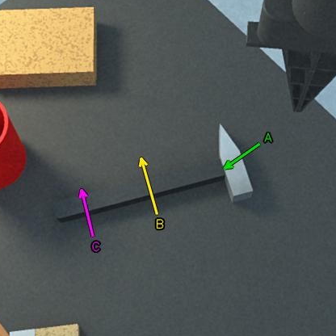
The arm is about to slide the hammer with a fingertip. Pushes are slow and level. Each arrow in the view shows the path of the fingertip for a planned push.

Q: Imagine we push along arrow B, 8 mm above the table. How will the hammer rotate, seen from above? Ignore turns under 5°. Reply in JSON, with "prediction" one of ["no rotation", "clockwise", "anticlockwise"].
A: {"prediction": "clockwise"}

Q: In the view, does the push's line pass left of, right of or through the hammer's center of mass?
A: Left of it

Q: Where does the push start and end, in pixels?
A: From (156, 213) to (141, 158)
